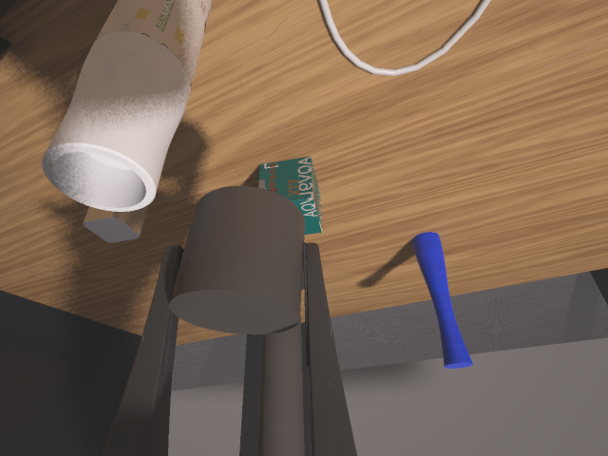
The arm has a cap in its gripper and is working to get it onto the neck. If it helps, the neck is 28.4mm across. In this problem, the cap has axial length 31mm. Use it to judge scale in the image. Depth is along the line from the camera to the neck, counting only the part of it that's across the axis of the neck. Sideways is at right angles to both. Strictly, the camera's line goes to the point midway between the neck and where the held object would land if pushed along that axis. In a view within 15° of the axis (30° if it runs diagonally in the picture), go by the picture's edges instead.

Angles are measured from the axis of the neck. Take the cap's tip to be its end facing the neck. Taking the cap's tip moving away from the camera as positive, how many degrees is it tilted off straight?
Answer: -1.9°

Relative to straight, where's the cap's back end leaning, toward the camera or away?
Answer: It's leaning away from the camera.

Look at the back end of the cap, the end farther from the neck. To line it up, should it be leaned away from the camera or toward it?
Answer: Toward it

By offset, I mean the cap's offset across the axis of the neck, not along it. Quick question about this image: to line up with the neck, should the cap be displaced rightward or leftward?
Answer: It should be displaced leftward.

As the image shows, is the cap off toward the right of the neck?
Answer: Yes

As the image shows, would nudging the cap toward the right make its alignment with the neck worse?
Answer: Yes

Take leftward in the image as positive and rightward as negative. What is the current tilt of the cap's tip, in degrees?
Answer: -3.8°
